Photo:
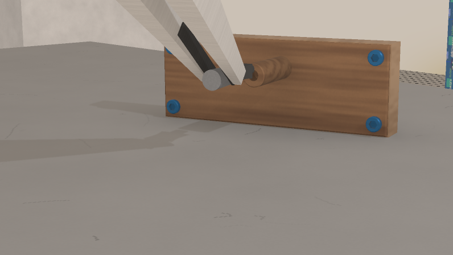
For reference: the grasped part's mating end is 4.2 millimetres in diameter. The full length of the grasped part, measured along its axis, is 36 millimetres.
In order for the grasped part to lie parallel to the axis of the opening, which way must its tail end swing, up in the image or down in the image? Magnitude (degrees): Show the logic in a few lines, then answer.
Tip at (250, 68)
30 mm back along its center line: (218, 78)
If it were straight, that would be at (215, 78)
The difference has a component of 0.9 px down in the image
At about 2.59 px/mm, that's 0.9 / 2.59 = 0.3 mm
Its tail end leans asin(0.3 / 30) = 1° that way, so its tip points up in the image
Answer: up, 1°

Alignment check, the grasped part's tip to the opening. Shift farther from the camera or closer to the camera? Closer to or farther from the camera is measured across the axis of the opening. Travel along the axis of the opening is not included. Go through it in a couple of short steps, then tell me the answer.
Tip at (250, 68), opening at (253, 75)
Gap along the axis ≈ 2.3 mm
Pushed straight in, it lands at (252, 68)
Its miss has a component of 1.7 px closer to the camera
Scale that way ≈ 2.12 px/mm
Offset = 1.7 / 2.12 = 0.8 mm
Answer: farther

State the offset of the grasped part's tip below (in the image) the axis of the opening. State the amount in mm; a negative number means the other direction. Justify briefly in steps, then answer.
Tip at (250, 68), opening at (253, 75)
Gap along the axis ≈ 2.3 mm
Pushed straight in, it lands at (252, 68)
Its miss has a component of 7.0 px up in the image
Scale that way ≈ 2.39 px/mm
Offset = 7.0 / 2.39 = 2.9 mm
Answer: -2.9

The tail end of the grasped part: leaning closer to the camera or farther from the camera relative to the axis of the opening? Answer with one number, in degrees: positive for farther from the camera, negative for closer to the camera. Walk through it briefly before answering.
Tip at (250, 68)
30 mm back along its center line: (218, 78)
If it were straight, that would be at (215, 78)
The difference has a component of 2.5 px closer to the camera
At about 2.24 px/mm, that's 2.5 / 2.24 = 1.1 mm
Its tail end leans asin(1.1 / 30) = 2° that way, so its tip points farther from the camera
Answer: -2
